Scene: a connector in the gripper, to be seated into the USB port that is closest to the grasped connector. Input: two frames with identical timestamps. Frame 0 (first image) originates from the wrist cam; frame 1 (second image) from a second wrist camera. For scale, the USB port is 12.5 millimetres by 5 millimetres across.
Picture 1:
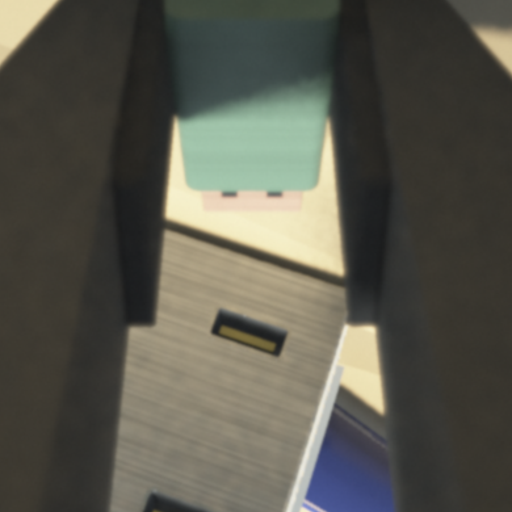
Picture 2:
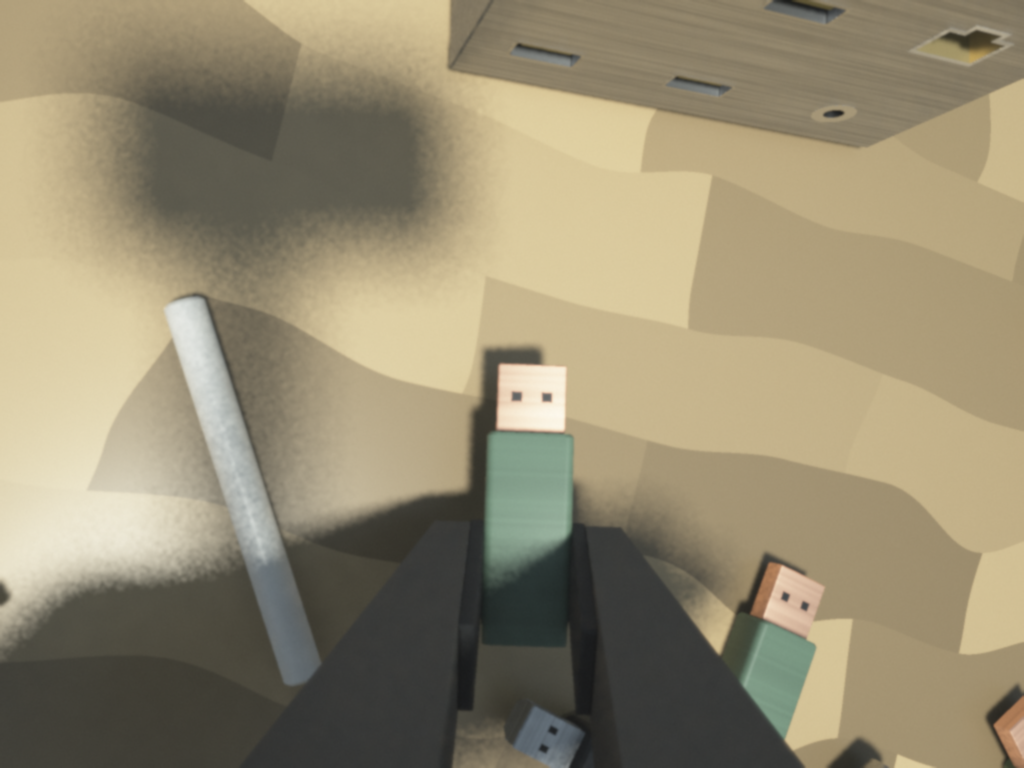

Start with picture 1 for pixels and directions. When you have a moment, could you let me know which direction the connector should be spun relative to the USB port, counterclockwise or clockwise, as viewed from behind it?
Clockwise
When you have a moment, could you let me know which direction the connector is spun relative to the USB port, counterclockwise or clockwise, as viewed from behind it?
Counterclockwise
